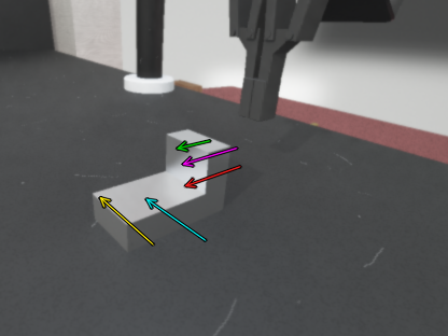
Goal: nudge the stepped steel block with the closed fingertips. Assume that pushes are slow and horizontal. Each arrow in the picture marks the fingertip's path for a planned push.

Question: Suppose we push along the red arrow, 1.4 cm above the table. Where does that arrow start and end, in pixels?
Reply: From [240, 166] to [186, 185]

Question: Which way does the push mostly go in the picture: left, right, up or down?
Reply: left

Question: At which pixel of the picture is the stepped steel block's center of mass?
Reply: [171, 189]

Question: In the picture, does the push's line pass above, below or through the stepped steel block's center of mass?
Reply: Through it

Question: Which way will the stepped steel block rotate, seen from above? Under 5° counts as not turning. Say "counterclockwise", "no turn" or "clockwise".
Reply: no turn
